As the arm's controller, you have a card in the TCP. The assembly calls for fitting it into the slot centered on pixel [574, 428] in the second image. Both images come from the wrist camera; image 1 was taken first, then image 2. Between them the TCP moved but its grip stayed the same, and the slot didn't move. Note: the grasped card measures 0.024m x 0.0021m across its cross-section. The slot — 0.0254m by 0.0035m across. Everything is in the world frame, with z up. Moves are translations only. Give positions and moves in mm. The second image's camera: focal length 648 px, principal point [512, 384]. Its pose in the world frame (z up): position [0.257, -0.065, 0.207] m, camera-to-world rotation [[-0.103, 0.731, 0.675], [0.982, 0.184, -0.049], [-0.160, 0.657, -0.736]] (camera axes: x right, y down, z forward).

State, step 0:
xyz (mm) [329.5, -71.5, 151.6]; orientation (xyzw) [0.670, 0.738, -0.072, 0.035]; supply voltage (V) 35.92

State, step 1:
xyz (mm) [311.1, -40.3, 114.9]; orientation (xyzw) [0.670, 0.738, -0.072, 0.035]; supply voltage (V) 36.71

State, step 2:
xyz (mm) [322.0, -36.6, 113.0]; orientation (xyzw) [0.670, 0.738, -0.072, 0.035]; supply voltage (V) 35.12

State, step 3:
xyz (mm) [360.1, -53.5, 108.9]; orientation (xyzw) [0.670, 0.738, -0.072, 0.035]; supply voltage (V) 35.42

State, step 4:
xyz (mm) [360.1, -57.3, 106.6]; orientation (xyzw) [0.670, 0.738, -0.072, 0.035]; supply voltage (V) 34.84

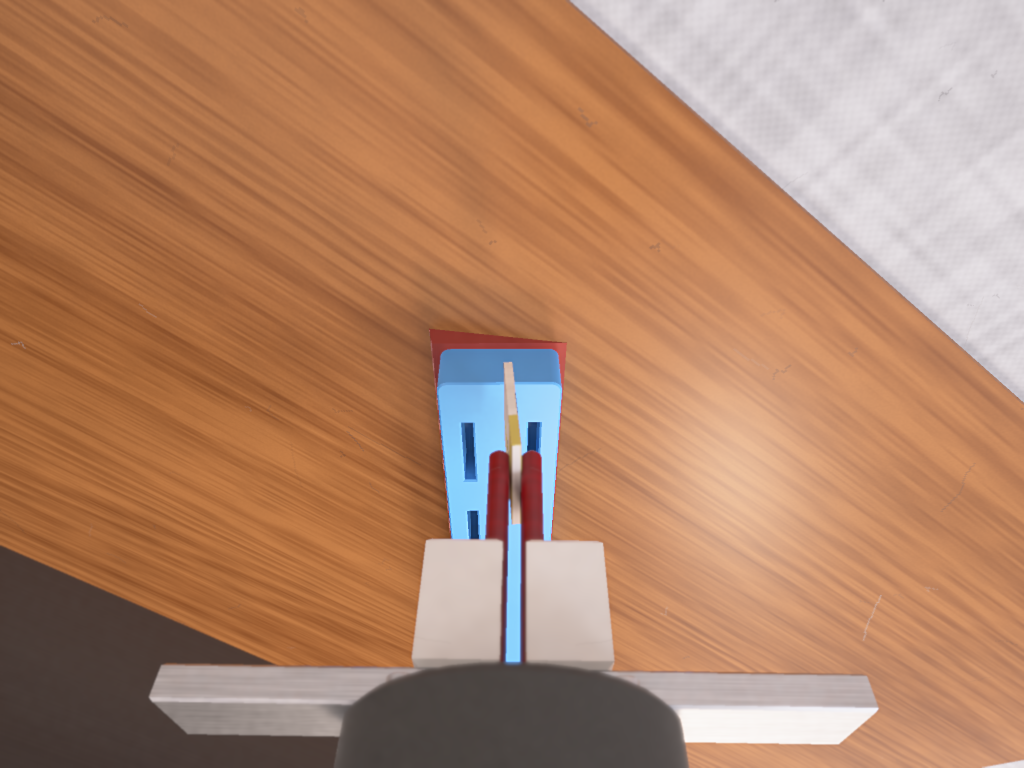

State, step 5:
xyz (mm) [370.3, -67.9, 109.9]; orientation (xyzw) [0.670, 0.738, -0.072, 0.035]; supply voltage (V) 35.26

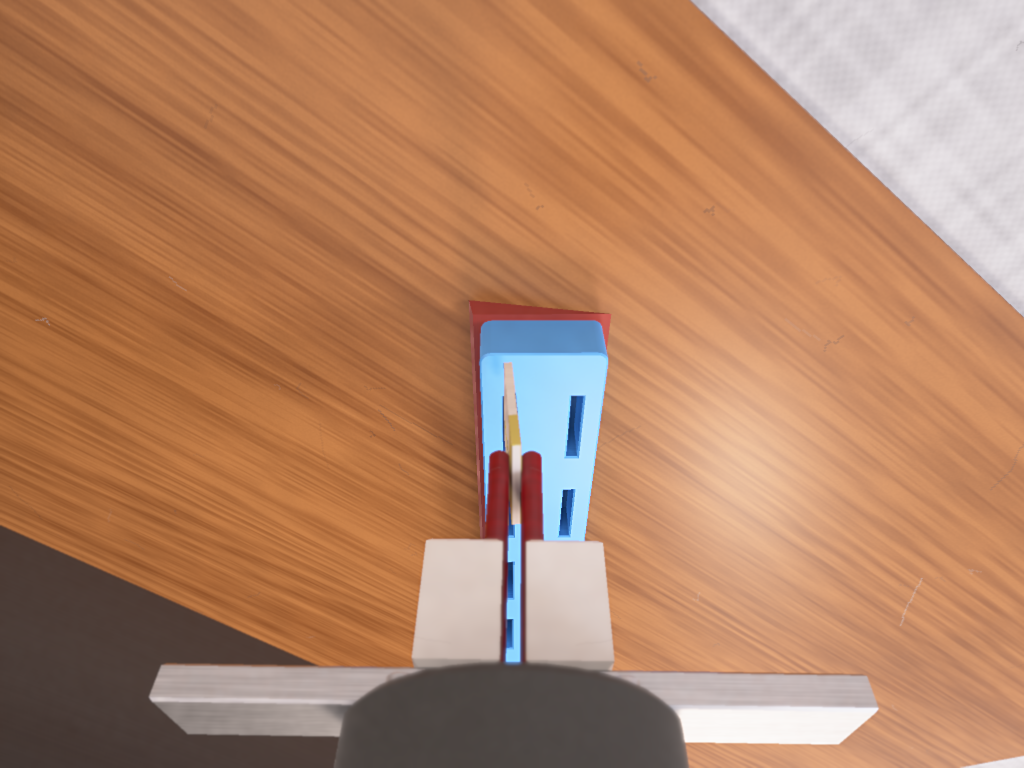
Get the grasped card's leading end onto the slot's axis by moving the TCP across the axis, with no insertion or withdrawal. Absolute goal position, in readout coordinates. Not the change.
[389.1, -46.6, 106.5]
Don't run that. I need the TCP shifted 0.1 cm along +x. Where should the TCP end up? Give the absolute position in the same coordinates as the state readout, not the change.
[371.3, -67.9, 109.9]
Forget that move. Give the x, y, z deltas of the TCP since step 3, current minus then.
[10.2, -14.4, 1.0]
